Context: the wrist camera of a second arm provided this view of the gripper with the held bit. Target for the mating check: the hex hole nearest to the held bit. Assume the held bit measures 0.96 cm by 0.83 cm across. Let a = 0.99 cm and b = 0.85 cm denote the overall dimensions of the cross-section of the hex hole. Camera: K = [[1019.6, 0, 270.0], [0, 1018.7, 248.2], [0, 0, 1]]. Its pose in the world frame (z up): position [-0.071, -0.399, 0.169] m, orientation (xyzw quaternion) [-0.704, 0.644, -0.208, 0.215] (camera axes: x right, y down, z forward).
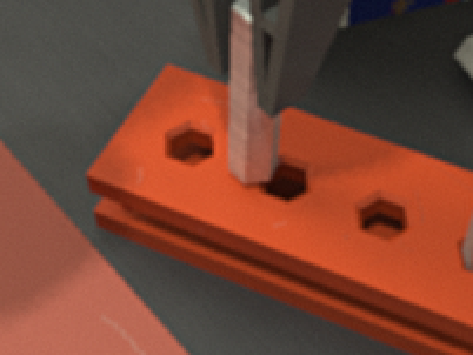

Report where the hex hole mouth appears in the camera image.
[286, 178]

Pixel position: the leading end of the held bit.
[252, 166]

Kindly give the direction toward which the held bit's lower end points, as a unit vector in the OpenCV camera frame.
[-0.05, 0.57, 0.82]

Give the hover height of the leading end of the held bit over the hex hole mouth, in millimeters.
2.0

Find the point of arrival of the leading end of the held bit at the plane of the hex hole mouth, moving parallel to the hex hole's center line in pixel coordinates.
[252, 173]

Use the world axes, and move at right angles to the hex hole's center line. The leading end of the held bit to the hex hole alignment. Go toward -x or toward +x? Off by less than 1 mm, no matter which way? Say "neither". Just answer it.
neither

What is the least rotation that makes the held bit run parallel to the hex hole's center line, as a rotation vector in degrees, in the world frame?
[-2, 0, 0]

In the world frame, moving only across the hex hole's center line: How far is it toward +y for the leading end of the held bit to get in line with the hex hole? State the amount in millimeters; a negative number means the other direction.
-6.5

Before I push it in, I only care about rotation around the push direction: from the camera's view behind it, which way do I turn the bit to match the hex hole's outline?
Counterclockwise

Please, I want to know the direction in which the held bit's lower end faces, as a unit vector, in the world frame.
[-0.01, 0.04, -1.00]

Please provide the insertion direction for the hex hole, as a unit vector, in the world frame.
[0.00, 0.00, -1.00]

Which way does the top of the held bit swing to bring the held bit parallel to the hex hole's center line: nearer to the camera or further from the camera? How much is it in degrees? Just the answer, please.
0 deg
